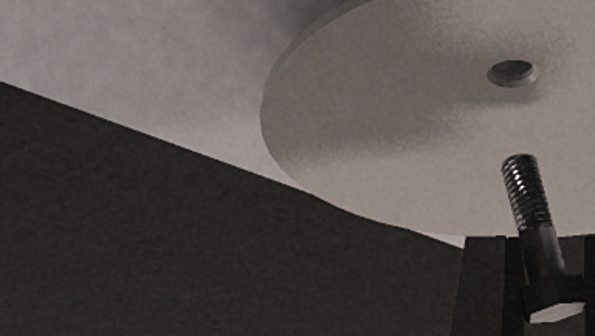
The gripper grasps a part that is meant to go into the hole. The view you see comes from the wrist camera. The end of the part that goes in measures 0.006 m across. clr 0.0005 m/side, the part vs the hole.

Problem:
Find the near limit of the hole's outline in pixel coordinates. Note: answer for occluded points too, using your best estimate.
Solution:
[511, 62]
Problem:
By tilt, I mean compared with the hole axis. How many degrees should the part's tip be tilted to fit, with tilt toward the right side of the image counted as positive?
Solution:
9°
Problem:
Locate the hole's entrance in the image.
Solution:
[512, 74]
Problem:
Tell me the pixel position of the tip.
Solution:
[518, 162]
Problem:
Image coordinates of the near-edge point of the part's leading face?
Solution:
[517, 153]
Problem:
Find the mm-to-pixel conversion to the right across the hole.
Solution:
6.1
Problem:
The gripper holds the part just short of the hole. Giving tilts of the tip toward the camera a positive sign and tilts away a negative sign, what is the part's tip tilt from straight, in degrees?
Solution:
-3°
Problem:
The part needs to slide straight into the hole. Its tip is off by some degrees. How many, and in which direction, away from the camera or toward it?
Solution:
3 degrees, away from the camera.
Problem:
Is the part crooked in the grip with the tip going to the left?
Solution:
Yes
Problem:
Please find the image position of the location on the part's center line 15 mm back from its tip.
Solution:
[540, 248]
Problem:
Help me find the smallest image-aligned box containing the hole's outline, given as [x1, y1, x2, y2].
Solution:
[491, 62, 533, 85]
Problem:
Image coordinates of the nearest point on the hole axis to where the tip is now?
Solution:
[519, 164]
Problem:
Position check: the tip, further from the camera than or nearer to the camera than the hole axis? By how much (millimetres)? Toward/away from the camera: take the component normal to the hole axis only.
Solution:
Nearer, 0.9 mm
